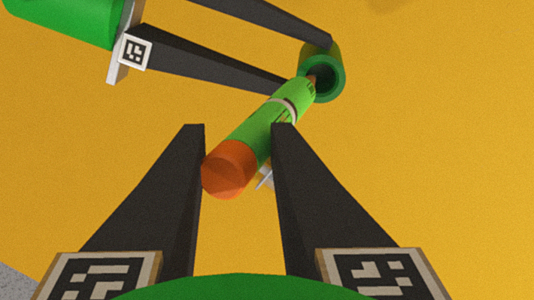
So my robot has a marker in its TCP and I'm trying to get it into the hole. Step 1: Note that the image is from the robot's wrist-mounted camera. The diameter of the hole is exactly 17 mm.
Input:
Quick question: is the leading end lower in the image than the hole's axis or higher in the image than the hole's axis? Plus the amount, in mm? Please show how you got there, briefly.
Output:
Leading end at (314, 75), hole at (320, 79)
Gap along the axis ≈ 2.5 mm
Pushed straight in, it lands at (314, 74)
Its miss has a component of 4.6 px up in the image
Scale that way ≈ 1.8 px/mm
Offset = 4.6 / 1.8 = 2.6 mm
Answer: 2.6 mm higher
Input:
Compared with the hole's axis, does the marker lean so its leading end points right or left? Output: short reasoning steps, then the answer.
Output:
Leading end at (314, 75)
50 mm back along its center line: (291, 101)
If it were straight, that would be at (314, 102)
The difference has a component of 23.1 px left
At about 2.23 px/mm, that's 23.1 / 2.23 = 10.4 mm
Its rear end leans asin(10.4 / 50) = 12° that way, so its leading end points right
Answer: Right
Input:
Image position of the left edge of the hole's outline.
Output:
(304, 79)
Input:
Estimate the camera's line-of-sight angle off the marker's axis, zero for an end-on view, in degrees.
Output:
18
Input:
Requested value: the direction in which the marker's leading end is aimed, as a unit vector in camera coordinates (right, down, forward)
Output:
[0.35, -0.36, 0.87]
